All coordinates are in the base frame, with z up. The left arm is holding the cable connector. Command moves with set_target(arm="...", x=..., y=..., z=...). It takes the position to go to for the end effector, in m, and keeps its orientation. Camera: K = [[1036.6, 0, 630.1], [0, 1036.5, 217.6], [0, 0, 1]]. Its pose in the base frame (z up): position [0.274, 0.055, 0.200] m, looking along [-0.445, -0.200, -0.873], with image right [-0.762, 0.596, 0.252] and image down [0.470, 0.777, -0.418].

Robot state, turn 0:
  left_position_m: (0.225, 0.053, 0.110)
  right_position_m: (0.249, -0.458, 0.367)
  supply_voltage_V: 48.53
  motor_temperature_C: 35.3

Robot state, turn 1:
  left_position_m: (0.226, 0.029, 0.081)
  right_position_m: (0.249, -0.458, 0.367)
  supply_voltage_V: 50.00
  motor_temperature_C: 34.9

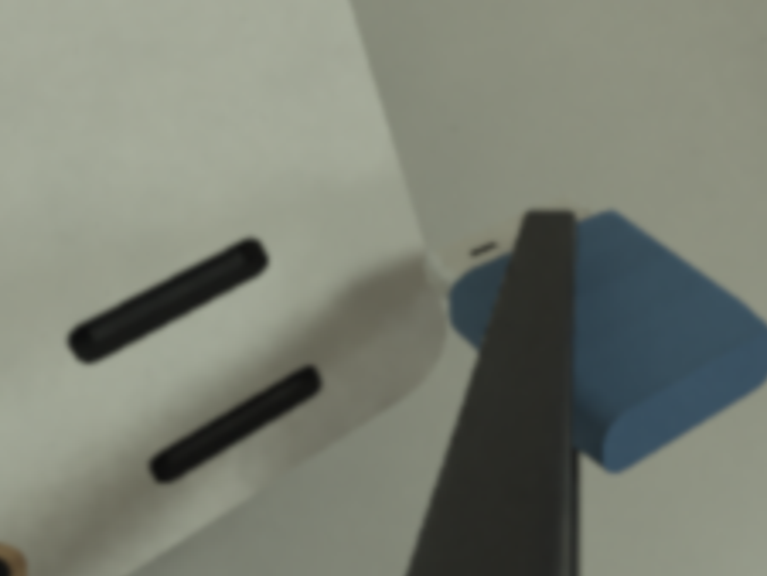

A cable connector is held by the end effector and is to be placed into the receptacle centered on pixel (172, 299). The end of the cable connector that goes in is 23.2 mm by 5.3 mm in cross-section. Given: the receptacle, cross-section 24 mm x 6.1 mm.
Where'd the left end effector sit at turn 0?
(0.225, 0.053, 0.110)
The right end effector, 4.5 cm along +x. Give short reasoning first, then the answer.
Now at (0.249, -0.458, 0.367)
Move by (0.045, 0.000, 0.000)
x: 0.249 + 0.045 = 0.294
y: -0.458 + 0.000 = -0.458
z: 0.367 + 0.000 = 0.367
Answer: set_target(arm="right", x=0.294, y=-0.458, z=0.367)
